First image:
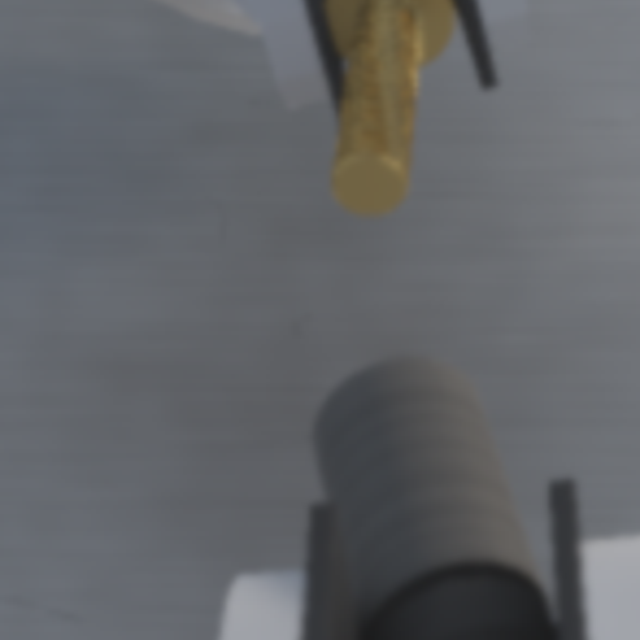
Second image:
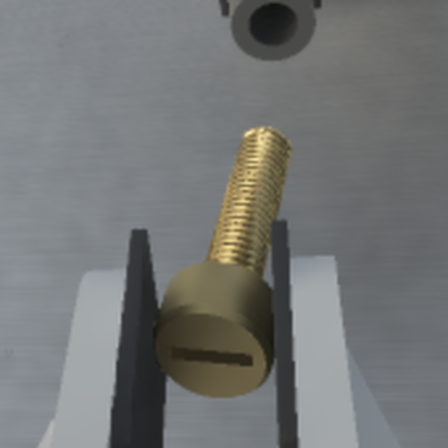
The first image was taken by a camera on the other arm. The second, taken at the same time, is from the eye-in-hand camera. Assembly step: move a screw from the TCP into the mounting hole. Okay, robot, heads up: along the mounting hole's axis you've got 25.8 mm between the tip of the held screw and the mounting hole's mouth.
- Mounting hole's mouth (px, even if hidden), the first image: (397, 426)
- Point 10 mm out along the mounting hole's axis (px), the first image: (370, 329)
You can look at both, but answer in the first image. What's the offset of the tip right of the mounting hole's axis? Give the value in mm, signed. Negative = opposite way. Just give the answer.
+2.8
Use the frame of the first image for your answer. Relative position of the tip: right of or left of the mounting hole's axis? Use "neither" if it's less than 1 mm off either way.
Right
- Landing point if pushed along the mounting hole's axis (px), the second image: (252, 27)
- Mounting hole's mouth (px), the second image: (273, 24)
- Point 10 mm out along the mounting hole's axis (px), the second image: (279, 66)
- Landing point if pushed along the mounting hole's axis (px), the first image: (439, 413)
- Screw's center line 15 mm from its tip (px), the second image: (241, 241)
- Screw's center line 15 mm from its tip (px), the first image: (382, 76)
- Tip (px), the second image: (266, 147)
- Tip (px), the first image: (369, 187)
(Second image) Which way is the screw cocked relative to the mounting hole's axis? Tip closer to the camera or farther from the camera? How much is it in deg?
1 deg closer
